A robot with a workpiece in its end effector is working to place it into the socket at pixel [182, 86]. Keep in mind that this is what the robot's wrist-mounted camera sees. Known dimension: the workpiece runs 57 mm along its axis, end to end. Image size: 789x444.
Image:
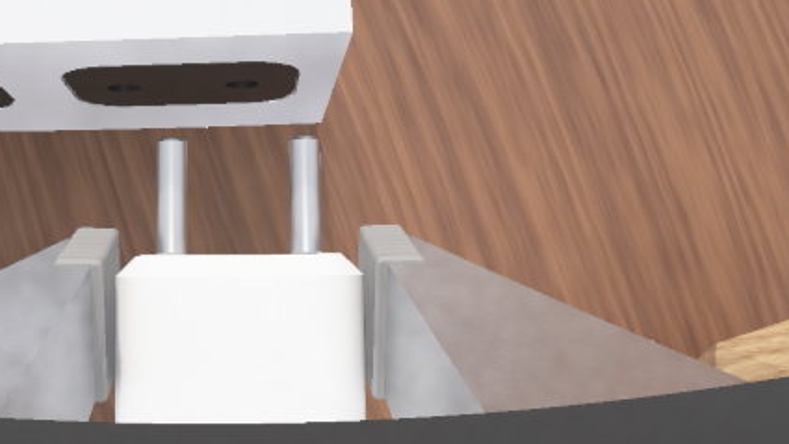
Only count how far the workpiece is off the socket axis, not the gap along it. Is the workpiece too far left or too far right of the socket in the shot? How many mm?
Right, 8 mm
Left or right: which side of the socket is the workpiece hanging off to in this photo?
right
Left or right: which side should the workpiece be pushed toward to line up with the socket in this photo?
left
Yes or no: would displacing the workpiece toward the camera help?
No
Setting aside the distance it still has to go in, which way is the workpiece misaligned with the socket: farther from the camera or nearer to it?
Nearer
